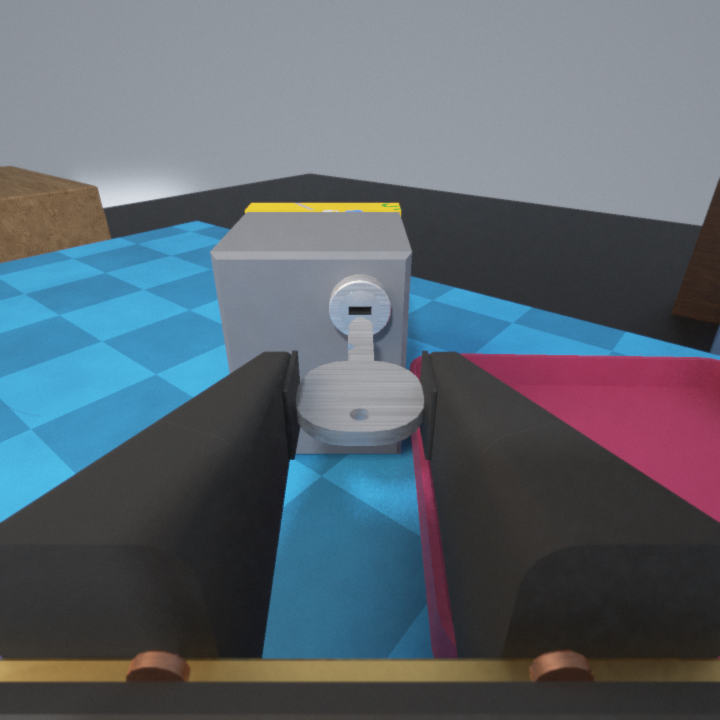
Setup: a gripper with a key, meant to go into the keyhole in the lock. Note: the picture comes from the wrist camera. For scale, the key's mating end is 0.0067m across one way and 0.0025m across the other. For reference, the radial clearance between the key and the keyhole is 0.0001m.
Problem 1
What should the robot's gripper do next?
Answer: It's lined up and straight, so slide it straight in.
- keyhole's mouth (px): (360, 310)
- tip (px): (360, 321)
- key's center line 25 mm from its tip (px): (360, 366)
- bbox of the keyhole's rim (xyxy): [348, 306, 371, 315]
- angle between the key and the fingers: 0°
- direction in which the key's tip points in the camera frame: [0.00, -0.50, 0.87]
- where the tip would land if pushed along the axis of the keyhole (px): (360, 310)
